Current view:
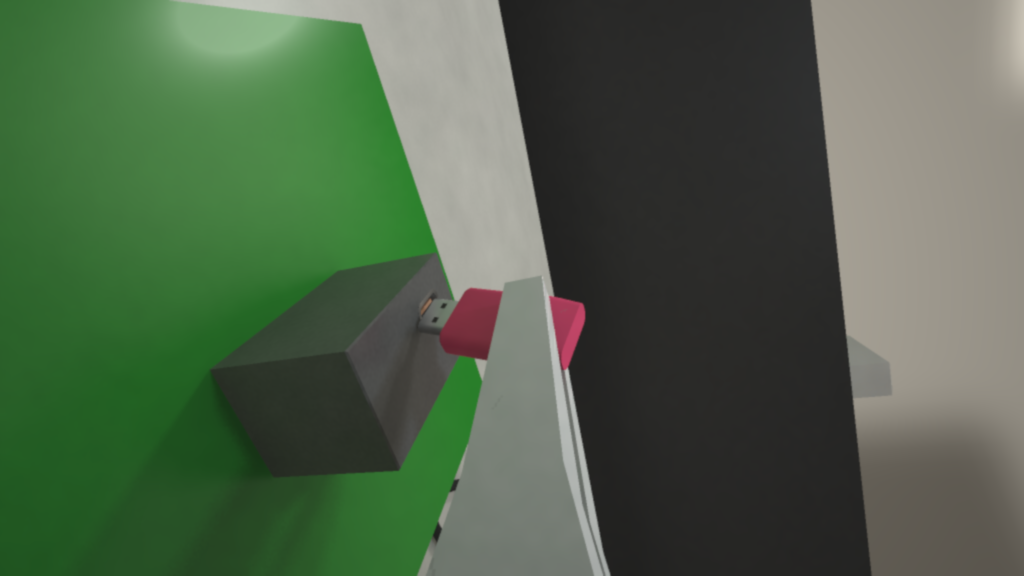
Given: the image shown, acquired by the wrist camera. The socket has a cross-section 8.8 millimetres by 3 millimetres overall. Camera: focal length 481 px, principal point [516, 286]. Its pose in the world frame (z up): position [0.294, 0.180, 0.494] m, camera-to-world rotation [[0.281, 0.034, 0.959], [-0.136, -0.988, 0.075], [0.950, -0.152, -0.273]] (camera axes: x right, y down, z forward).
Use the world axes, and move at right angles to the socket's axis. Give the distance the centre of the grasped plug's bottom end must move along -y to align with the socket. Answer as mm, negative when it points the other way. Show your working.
Move toward the bottom of the picture ≈ -1.7 mm, along [0.05, -1.00, 0.00]
Move to the far side ≈ 3.7 mm, along [1.00, 0.05, 0.00]
y: -1.7 × -1.0 + 3.7 × 0.05 = 1.9 mm
So: -1.9

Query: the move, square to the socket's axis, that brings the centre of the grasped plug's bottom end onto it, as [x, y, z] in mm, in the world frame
[3.6, 1.9, 0.0]

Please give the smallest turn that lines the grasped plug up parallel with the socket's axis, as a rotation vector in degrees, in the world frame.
[-14, 9, 0]

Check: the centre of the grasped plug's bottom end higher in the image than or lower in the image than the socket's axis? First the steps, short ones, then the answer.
Tip at [427, 315], socket at [429, 306]
Gap along the axis ≈ 1.3 mm
Pushed straight in, it lands at [422, 315]
Its miss has a component of 8.2 px toward the bottom of the picture
Scale that way ≈ 4.92 px/mm
Offset = 8.2 / 4.92 = 1.7 mm
So: Lower

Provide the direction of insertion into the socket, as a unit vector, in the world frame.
[0.00, 0.00, -1.00]

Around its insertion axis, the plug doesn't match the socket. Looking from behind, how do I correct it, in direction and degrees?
Clockwise by 20°

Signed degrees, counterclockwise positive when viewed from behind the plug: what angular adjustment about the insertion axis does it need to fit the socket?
-20

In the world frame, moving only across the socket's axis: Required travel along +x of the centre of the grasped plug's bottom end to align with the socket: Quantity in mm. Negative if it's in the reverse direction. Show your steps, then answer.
Move toward the bottom of the picture ≈ -1.7 mm, along [0.05, -1.00, 0.00]
Move to the far side ≈ 3.7 mm, along [1.00, 0.05, 0.00]
x: -1.7 × 0.05 + 3.7 × 1.0 = 3.6 mm
So: 3.6

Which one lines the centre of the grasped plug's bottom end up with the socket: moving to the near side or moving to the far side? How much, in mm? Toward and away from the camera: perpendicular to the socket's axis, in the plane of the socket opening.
Far side, 3.7 mm

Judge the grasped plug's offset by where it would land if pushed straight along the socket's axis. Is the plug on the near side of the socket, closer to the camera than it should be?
Yes

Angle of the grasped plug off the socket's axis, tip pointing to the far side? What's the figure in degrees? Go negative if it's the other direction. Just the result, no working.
10

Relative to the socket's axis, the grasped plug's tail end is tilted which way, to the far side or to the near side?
Near side

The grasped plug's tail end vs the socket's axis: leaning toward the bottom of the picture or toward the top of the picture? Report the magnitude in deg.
Down, 14°

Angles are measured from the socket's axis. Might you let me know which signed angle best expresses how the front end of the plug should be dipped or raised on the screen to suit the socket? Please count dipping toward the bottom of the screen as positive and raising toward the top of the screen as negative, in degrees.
+14°

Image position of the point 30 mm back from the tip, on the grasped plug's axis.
[570, 335]

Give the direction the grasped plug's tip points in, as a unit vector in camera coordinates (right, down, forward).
[-0.90, -0.09, 0.43]

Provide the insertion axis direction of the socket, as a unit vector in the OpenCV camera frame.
[-0.95, 0.15, 0.27]

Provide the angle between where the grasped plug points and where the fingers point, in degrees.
68°

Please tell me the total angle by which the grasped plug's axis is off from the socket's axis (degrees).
17°
